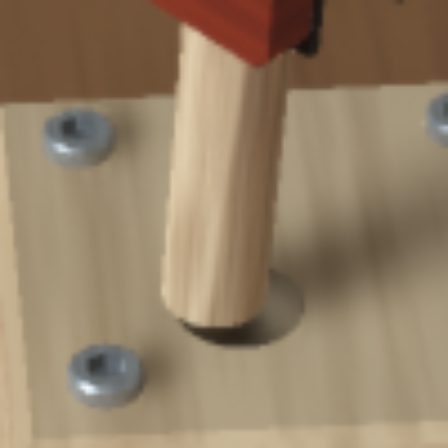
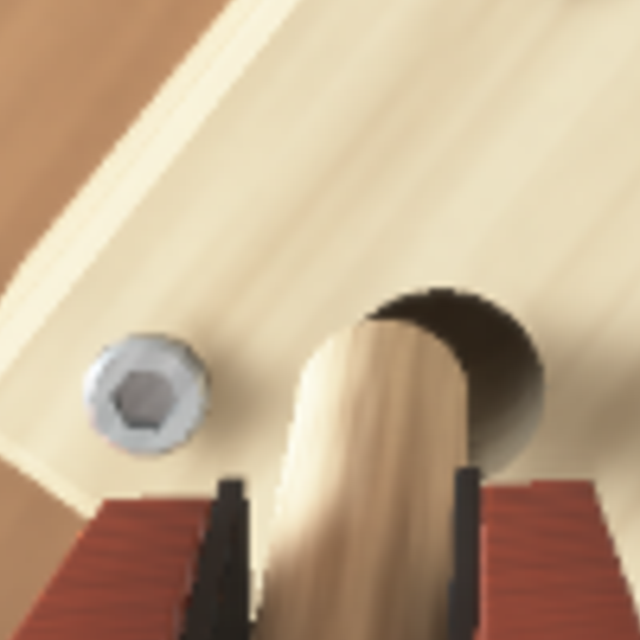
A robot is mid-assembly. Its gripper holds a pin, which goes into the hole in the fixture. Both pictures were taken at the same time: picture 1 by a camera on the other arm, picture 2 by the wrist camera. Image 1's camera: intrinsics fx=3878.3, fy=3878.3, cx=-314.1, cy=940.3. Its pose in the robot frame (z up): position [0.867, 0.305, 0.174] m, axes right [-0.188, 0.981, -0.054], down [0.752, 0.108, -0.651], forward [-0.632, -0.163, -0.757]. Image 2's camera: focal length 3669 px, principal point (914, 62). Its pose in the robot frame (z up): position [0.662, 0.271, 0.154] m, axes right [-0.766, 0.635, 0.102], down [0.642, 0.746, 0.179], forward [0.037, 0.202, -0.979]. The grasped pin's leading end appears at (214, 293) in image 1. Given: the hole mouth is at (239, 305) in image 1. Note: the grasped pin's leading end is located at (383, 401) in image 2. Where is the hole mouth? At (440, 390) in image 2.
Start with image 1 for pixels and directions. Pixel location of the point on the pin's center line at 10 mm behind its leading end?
(226, 156)

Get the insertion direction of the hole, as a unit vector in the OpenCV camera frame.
[0.05, 0.65, 0.76]

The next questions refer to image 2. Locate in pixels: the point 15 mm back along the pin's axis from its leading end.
(368, 537)

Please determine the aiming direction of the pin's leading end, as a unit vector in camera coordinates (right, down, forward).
[-0.11, -0.20, 0.97]

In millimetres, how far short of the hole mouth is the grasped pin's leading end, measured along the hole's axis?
2 mm

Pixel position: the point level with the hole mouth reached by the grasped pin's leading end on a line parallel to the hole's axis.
(385, 387)

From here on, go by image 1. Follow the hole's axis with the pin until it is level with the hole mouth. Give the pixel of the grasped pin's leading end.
(212, 318)

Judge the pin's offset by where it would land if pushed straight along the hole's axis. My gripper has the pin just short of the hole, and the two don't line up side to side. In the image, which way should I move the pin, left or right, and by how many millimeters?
Right, 1 mm

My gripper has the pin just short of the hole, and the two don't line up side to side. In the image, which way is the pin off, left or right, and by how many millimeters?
Left, 1 mm

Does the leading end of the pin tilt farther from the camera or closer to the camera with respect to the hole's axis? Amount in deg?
1° farther

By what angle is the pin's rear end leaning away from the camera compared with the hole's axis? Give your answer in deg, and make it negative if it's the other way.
-1

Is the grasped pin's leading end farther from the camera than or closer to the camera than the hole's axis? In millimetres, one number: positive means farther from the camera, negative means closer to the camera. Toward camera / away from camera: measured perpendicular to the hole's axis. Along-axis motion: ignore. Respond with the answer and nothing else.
-1

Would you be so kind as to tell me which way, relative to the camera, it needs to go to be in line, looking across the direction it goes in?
Away from the camera

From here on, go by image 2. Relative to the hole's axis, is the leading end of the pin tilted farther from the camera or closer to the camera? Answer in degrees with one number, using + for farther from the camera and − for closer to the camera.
-1

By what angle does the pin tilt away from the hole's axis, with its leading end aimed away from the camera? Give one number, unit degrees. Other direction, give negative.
-1
